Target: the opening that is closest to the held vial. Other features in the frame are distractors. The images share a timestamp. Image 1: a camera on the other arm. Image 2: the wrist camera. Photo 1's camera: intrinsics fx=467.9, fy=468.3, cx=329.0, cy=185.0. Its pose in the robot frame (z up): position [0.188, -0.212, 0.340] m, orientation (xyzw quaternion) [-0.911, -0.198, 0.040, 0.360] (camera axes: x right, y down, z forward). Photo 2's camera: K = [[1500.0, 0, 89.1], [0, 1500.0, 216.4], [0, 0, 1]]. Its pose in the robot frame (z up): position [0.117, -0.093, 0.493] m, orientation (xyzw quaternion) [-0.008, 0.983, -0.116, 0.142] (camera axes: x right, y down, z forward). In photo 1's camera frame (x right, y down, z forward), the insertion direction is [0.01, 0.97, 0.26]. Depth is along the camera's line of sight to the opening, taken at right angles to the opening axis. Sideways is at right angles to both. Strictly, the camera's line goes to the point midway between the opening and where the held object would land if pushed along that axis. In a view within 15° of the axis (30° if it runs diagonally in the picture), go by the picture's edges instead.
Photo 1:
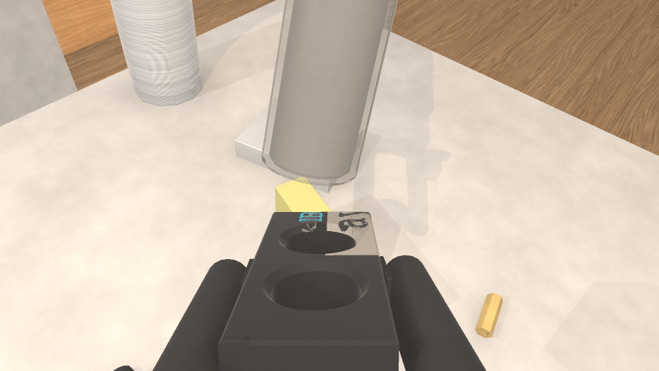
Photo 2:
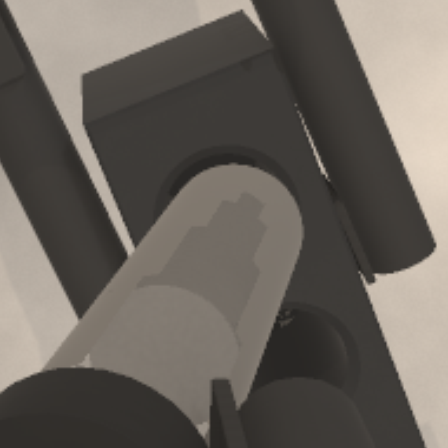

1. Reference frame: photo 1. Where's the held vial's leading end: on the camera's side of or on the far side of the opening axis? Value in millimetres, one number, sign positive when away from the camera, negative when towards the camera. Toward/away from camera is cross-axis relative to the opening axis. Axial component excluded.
-6.6
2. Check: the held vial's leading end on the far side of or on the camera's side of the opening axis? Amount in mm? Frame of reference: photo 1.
6.6 mm to the camera's side
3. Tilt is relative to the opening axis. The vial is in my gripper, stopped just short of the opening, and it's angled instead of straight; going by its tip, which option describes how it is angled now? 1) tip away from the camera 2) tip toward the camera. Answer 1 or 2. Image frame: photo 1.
1
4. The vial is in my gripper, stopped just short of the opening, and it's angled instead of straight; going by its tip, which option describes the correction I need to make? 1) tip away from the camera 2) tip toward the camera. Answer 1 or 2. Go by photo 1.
2
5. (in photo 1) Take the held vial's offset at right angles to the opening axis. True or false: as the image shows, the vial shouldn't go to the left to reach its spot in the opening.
True
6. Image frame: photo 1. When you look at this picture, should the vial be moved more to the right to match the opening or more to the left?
right
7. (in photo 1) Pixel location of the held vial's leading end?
(308, 168)
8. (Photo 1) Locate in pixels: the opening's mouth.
(316, 283)
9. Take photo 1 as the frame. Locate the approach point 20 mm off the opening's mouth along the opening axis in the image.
(314, 206)
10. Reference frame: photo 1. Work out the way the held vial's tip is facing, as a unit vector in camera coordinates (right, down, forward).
[-0.20, 0.91, 0.36]
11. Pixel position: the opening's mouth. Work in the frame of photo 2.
(227, 217)
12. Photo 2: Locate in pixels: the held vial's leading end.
(235, 228)
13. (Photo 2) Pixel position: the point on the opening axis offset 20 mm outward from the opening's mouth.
(239, 248)
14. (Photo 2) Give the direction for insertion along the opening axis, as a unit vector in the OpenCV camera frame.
[-0.01, -0.26, 0.97]
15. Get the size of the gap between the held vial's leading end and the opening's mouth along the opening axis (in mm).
30.8
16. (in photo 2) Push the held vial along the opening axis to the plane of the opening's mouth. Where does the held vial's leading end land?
(217, 182)
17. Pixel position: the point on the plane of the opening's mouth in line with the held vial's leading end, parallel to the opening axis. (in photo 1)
(311, 296)
